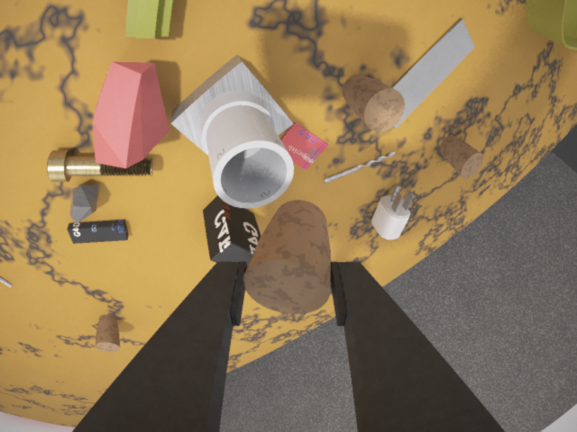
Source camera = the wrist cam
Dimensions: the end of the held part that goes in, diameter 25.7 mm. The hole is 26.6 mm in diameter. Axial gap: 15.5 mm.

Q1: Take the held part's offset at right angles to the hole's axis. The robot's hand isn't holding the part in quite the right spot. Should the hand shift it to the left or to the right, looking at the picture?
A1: It should shift it to the left.
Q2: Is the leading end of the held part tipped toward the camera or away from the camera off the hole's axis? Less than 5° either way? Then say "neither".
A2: Away
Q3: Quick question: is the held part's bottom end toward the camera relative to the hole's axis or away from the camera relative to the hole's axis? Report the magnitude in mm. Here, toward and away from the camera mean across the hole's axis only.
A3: Away, 17 mm
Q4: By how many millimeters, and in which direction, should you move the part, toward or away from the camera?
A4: 17 mm toward the camera
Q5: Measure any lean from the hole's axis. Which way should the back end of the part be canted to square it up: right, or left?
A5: It should be canted right.
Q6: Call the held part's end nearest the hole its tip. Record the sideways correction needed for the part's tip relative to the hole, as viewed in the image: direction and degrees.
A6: Left, 23.7°
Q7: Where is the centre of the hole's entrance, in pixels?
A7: (254, 177)
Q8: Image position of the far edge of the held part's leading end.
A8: (305, 240)
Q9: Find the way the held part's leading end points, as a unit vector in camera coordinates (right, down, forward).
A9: [0.16, -0.61, 0.77]
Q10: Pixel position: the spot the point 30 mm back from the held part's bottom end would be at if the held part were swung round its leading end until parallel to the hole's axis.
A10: (330, 283)
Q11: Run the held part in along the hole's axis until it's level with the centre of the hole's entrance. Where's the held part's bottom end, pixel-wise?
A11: (288, 196)
